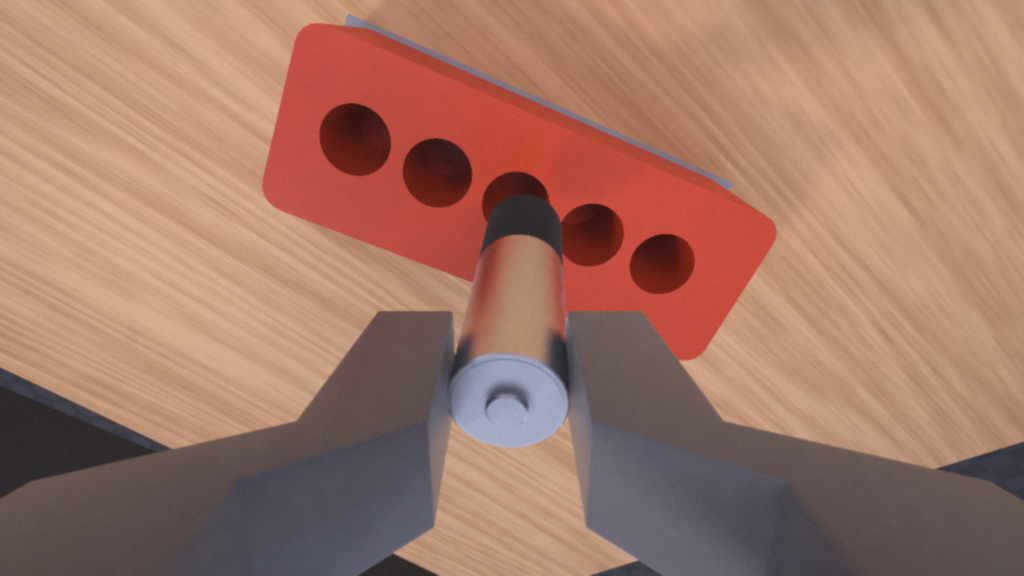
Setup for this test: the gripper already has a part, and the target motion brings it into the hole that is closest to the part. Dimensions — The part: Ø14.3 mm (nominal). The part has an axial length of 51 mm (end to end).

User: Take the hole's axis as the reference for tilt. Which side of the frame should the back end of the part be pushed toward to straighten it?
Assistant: Right
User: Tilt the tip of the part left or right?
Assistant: Left
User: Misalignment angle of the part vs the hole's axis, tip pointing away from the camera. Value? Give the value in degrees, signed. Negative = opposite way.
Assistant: -6
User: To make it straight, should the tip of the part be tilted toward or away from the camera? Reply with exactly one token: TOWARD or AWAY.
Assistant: AWAY
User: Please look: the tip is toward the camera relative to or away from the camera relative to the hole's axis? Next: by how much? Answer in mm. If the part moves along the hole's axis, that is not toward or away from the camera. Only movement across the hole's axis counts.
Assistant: 0.2 mm away
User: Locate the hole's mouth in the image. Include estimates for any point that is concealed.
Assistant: [515, 205]
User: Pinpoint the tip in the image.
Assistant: [524, 228]
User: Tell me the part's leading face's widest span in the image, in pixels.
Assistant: 74
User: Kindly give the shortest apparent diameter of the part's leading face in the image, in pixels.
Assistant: 67
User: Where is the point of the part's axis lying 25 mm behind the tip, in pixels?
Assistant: [517, 294]
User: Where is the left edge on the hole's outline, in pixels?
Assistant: [482, 207]
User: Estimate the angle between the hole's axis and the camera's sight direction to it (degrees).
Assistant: 15
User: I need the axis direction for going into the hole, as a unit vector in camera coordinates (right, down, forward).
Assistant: [0.00, -0.40, 0.91]
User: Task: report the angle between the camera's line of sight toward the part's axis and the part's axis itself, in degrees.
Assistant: 24
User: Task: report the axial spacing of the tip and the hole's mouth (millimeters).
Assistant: 16.4
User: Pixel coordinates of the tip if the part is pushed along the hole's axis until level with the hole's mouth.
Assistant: [522, 205]
